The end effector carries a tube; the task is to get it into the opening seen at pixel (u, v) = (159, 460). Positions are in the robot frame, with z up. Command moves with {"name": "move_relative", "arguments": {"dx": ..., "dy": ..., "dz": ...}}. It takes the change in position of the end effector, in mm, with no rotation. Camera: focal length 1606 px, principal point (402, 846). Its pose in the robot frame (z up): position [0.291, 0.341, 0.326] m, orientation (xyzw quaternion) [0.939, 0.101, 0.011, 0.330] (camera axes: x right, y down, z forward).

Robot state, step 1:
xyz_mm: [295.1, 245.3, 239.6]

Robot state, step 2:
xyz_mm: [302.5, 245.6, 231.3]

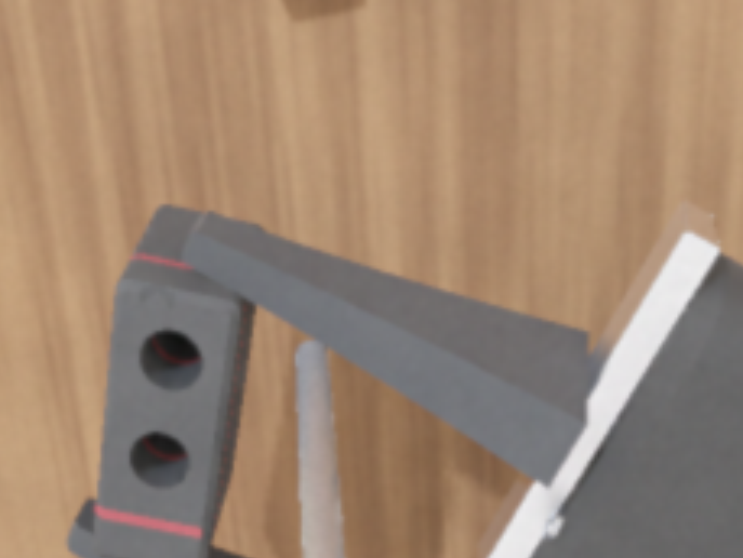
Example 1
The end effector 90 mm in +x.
{"name": "move_relative", "arguments": {"dx": 90.0, "dy": 0.0, "dz": 0.0}}
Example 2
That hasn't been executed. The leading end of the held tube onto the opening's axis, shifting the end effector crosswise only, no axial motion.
{"name": "move_relative", "arguments": {"dx": -21.5, "dy": -22.7, "dz": 0.0}}
